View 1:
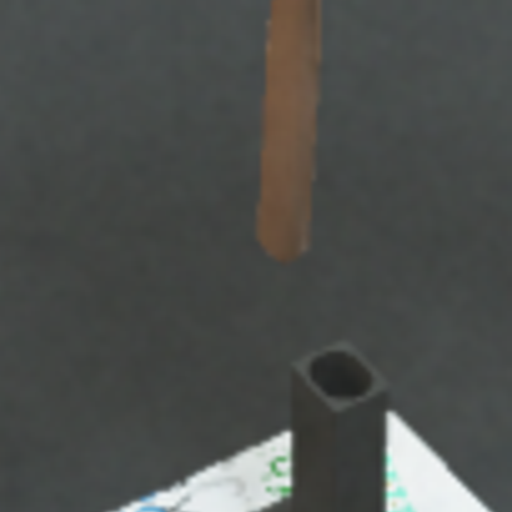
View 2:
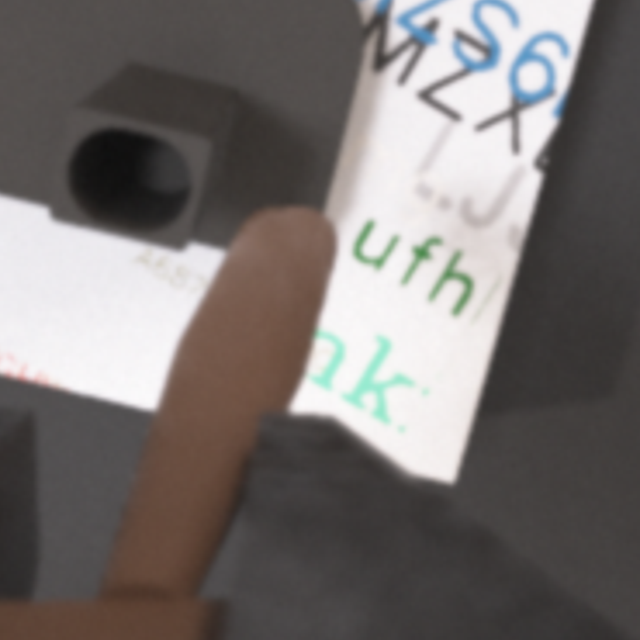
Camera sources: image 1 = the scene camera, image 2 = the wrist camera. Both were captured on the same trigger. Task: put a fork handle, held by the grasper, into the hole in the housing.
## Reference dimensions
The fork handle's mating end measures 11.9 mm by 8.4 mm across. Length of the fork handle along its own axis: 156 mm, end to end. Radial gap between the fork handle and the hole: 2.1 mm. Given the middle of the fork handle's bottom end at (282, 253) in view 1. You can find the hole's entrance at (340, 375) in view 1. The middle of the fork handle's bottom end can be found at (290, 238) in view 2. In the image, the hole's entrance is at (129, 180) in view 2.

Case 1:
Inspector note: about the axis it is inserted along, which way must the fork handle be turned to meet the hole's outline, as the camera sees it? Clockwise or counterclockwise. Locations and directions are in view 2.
clockwise
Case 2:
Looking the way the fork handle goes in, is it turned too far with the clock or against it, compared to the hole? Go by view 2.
Against it
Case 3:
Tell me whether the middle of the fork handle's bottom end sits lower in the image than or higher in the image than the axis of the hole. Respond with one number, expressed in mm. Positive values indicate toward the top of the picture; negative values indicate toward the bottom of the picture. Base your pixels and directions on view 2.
-3.5
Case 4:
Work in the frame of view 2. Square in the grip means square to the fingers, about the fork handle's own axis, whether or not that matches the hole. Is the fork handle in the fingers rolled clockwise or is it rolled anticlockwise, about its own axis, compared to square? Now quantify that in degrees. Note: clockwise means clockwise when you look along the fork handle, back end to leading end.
3 degrees anticlockwise
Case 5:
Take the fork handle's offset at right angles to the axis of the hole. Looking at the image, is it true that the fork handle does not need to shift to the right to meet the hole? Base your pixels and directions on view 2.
Yes
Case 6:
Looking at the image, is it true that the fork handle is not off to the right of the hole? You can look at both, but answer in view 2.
No
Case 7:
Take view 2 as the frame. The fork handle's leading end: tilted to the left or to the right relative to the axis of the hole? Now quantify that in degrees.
3 degrees right
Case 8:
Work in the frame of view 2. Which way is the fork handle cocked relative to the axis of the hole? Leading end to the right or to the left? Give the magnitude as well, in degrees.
3 degrees right
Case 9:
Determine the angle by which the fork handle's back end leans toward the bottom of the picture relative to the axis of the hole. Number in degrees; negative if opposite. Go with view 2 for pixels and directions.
0
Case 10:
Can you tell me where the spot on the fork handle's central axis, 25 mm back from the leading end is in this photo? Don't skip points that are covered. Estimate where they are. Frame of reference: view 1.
(287, 169)
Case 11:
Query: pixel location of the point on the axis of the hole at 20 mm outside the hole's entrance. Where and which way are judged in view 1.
(341, 310)
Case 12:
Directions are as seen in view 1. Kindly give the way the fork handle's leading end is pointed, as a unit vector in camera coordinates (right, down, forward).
[0.00, 0.69, 0.73]
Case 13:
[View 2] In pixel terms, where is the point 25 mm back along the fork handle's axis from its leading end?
(272, 282)
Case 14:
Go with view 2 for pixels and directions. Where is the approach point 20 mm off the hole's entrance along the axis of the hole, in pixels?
(110, 205)
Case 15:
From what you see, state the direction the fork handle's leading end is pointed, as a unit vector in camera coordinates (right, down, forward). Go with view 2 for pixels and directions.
[0.09, -0.32, 0.94]
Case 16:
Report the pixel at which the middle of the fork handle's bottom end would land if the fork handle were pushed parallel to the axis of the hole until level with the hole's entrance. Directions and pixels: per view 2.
(294, 209)
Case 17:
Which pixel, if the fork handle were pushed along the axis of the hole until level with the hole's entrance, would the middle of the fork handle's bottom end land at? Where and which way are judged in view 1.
(282, 322)
